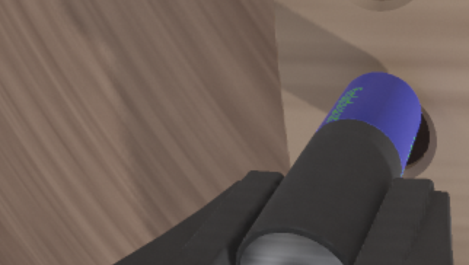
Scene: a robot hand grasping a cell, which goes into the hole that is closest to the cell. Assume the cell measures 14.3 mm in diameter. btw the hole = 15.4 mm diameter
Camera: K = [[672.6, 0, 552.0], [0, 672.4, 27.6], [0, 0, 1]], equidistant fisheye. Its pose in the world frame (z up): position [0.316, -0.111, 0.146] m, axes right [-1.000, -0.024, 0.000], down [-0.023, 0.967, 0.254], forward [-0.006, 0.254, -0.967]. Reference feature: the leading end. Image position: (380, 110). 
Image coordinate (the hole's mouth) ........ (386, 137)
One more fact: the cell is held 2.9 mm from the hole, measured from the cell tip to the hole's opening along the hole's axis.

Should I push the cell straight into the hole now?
Not yet. Swing the cell's back end 2.6 degrees left, pivoting on its leading end. Move the cell 6 mm down in the image. Then guide it straight in.
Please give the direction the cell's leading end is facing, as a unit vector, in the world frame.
[0.05, 0.00, -1.00]
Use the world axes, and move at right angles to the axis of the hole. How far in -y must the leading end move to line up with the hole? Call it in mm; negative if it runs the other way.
-6
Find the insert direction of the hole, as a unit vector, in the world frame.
[0.00, 0.00, -1.00]
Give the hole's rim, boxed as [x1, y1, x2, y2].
[345, 97, 428, 175]
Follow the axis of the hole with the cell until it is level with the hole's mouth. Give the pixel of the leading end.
(384, 104)
